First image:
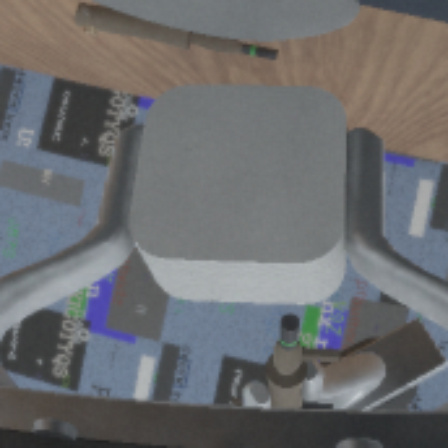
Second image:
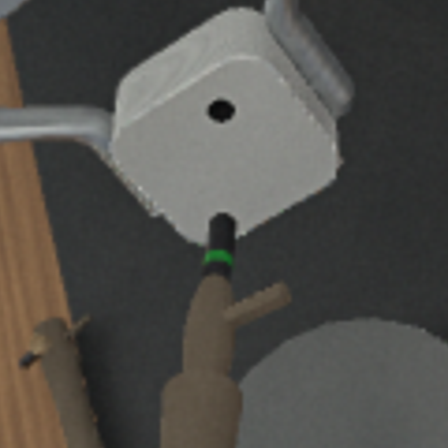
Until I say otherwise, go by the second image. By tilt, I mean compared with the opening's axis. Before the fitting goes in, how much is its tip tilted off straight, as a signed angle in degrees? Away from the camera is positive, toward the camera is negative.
-3°
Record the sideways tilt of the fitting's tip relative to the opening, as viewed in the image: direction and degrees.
Right, 5°
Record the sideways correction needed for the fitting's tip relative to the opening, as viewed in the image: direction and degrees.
Left, 5°
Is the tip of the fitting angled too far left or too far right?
Too far right
